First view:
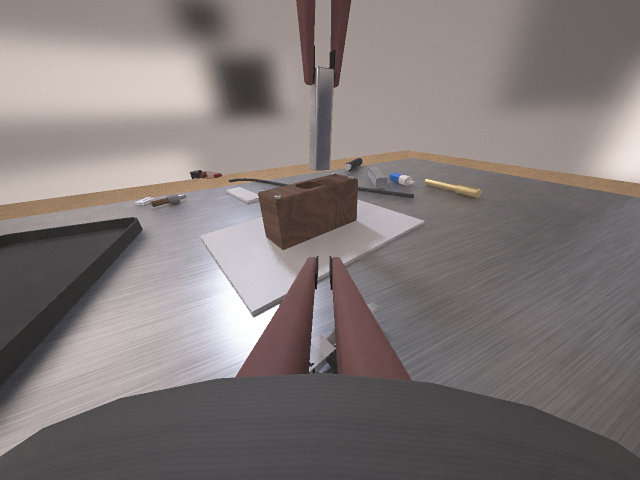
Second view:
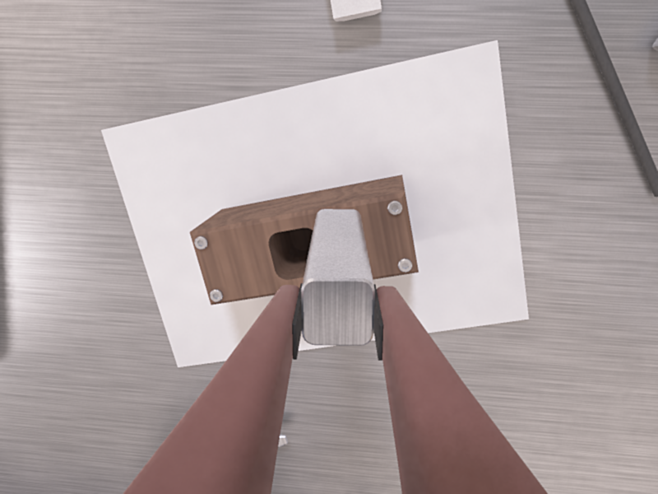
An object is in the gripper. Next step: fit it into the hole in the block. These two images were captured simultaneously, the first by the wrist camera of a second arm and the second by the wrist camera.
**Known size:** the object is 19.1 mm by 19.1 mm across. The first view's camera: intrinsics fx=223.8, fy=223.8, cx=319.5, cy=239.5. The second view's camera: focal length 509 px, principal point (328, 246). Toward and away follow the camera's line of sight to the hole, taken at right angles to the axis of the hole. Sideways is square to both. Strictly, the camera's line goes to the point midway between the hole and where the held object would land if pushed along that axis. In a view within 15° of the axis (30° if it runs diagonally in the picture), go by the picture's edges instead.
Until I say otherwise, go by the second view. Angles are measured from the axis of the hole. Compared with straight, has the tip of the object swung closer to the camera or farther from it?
farther

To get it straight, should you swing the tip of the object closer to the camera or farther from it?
closer

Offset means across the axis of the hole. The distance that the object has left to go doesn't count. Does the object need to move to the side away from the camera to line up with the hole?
Yes

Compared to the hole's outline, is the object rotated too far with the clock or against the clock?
with

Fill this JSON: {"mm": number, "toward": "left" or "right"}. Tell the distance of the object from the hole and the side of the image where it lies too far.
{"mm": 12.7, "toward": "right"}

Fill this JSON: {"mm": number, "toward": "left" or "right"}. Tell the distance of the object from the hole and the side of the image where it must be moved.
{"mm": 12.7, "toward": "left"}

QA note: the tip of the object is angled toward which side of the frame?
Left

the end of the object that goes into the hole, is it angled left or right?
left
